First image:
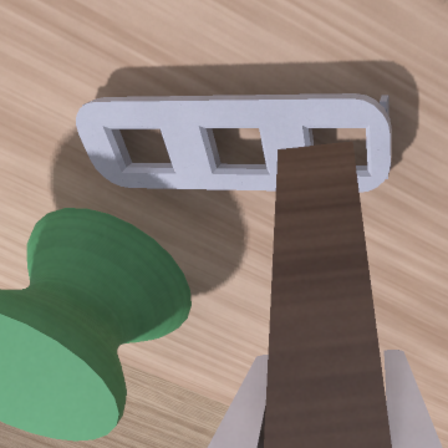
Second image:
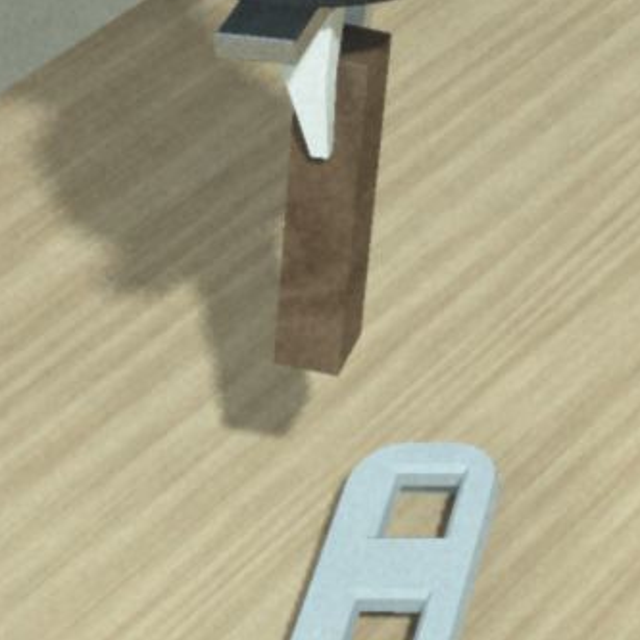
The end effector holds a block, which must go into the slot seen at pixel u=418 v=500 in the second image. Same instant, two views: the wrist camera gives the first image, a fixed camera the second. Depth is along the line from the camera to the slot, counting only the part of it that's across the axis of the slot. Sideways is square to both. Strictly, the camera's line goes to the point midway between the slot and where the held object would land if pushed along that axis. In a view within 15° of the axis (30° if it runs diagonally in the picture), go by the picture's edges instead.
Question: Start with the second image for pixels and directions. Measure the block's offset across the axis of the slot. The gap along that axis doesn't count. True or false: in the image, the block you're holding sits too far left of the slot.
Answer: True

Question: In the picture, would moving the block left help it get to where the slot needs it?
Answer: No

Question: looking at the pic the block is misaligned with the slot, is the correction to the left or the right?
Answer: to the right

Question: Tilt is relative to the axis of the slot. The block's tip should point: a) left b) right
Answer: b

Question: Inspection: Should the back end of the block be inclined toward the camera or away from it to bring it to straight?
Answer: The back end should be inclined 5° toward the camera.

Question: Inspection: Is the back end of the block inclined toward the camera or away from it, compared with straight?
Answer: The back end is inclined 5° away from the camera.

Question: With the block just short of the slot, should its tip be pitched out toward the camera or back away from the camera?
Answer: Back away from the camera

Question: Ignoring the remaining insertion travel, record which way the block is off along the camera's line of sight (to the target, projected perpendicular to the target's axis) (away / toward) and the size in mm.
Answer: Away, 12.5 mm

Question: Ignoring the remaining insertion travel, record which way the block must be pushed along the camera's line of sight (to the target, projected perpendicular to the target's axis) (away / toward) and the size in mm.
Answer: Toward, 12.5 mm
